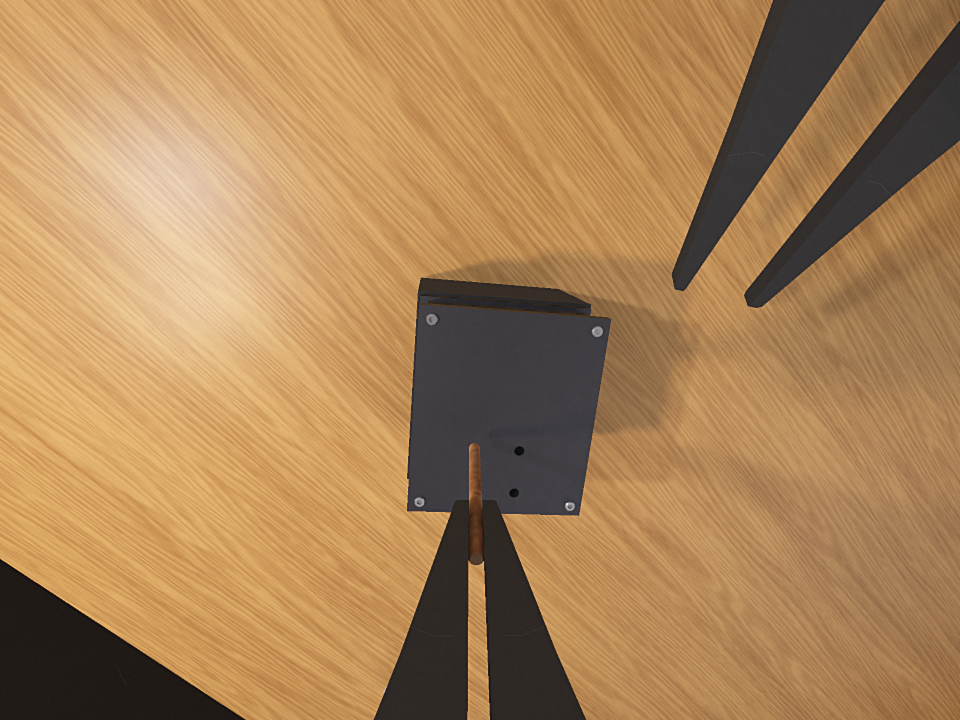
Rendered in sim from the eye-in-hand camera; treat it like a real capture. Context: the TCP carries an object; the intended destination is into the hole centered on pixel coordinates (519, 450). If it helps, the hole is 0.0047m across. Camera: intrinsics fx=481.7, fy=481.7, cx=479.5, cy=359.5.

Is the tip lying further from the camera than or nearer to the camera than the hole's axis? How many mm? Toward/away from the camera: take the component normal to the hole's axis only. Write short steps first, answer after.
Tip at (474, 447), hole at (519, 450)
Gap along the axis ≈ 11.2 mm
Pushed straight in, it lands at (472, 436)
Its miss has a component of 27.4 px nearer to the camera
Scale that way ≈ 2.05 px/mm
Offset = 27.4 / 2.05 = 13.4 mm
Answer: 13.4 mm nearer

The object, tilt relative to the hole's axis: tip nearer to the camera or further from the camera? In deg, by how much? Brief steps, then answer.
Tip at (474, 447)
50 mm back along its center line: (475, 521)
If it were straight, that would be at (487, 516)
The difference has a component of 1.4 px further from the camera
At about 2.74 px/mm, that's 1.4 / 2.74 = 0.5 mm
Its tail end leans asin(0.5 / 50) = 1° that way, so its tip points nearer to the camera
Answer: 1° nearer
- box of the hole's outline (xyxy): [514, 446, 524, 455]
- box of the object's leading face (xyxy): [469, 442, 479, 452]
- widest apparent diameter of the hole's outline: 11 px
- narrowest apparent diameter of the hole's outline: 9 px
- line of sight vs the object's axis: 28°
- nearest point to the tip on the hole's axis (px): (523, 462)
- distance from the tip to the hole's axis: 22.6 mm
